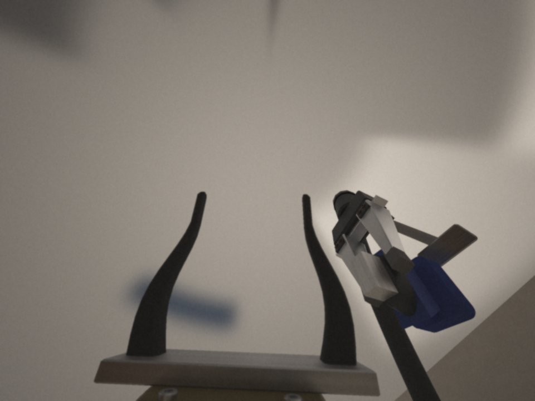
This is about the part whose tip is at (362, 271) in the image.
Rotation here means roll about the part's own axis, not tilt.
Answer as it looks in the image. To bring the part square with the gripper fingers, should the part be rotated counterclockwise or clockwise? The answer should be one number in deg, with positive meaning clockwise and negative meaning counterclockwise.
-15.0
